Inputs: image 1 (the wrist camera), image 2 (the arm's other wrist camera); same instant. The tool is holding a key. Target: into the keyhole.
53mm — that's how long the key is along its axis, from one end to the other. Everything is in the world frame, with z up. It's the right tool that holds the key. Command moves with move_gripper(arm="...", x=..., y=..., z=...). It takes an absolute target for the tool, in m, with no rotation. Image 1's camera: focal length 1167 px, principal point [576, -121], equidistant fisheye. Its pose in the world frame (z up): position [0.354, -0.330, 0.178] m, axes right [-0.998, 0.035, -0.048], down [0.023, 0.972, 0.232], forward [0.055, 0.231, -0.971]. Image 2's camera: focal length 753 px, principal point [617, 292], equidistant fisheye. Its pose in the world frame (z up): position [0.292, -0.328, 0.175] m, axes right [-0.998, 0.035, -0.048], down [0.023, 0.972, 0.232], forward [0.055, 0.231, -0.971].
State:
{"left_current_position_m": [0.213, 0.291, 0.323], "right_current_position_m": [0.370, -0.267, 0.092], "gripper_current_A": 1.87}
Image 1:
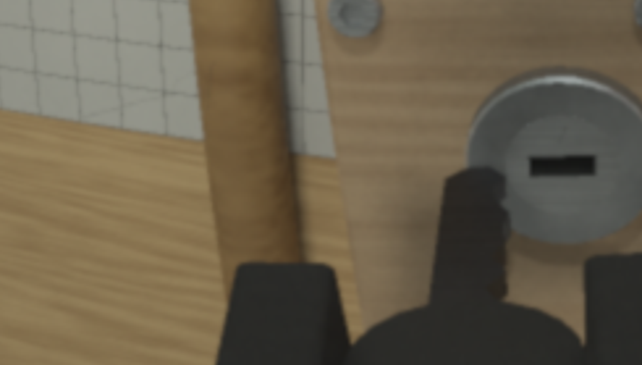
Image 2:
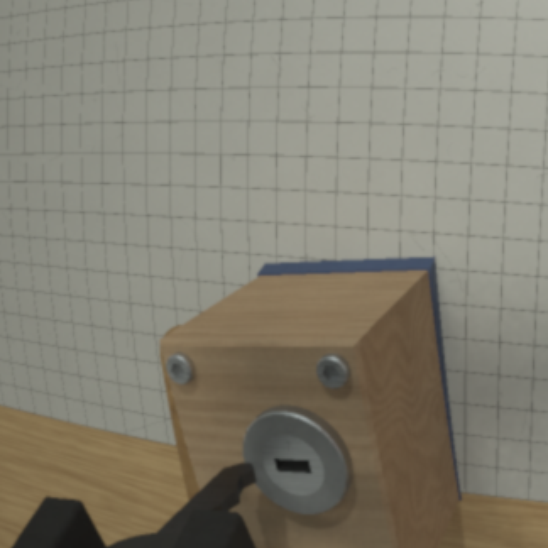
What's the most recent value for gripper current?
1.87 A
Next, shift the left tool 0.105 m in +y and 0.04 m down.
move_gripper(arm="left", x=0.213, y=0.396, z=0.283)
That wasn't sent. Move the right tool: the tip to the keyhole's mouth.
move_gripper(arm="right", x=0.360, y=-0.267, z=0.090)
